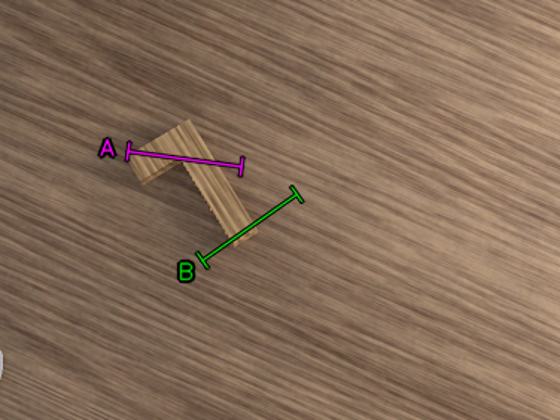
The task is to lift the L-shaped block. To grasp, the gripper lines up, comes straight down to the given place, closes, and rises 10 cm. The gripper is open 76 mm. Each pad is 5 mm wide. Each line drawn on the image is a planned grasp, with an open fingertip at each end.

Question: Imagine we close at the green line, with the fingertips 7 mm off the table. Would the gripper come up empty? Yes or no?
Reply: No
